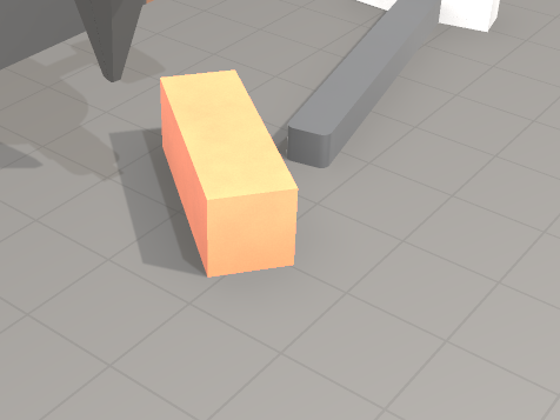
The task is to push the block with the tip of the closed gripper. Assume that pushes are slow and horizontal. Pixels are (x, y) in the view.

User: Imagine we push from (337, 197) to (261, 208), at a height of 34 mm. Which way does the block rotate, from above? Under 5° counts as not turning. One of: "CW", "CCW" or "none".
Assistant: CW
